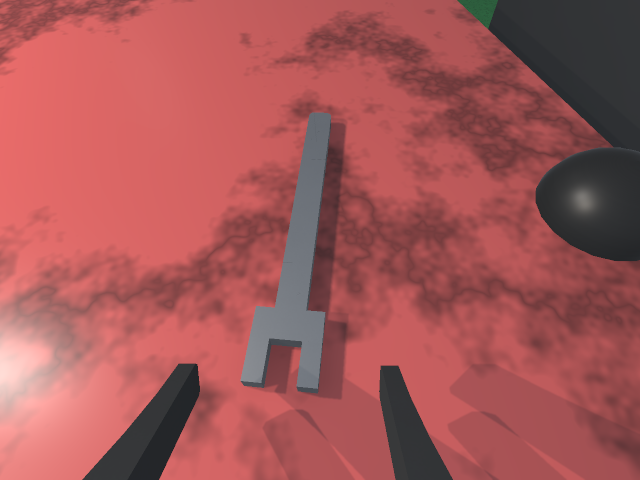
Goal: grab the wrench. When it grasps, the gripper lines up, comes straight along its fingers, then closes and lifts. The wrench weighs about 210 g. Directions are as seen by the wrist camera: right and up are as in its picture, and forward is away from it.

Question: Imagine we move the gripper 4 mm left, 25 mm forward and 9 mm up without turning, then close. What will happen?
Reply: It slips out as the fingers close.

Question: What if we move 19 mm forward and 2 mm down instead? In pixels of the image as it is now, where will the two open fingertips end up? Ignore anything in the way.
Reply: (213, 366) and (372, 367)

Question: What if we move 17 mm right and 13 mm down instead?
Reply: (244, 411) and (425, 413)

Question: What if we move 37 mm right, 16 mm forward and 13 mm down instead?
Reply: (300, 395) and (464, 396)

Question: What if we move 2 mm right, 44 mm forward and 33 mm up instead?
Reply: (231, 276) and (369, 277)

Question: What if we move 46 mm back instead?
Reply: (139, 444) and (409, 447)

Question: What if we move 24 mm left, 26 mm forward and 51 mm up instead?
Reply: (163, 240) and (315, 241)
